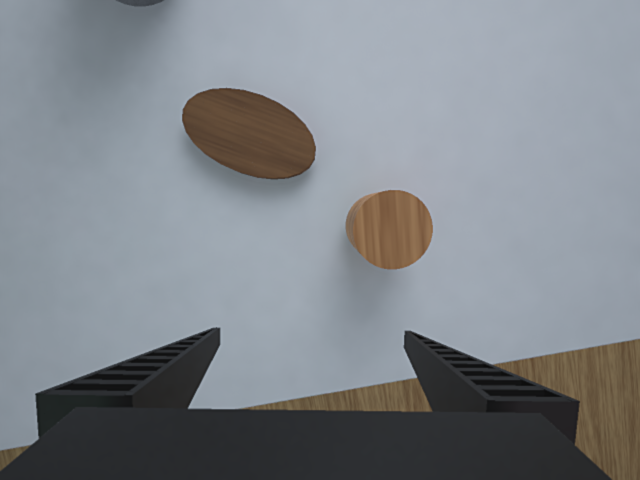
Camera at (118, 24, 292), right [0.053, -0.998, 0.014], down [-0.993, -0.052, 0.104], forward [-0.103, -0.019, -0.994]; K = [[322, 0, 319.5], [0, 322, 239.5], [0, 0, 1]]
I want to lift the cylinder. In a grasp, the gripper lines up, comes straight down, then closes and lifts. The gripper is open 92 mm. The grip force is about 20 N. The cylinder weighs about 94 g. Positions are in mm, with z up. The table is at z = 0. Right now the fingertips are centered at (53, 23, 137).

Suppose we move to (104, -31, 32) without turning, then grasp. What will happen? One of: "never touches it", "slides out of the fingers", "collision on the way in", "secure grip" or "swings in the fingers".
secure grip

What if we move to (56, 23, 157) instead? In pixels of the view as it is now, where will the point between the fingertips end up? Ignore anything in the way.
(312, 349)

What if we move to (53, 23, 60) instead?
(313, 295)
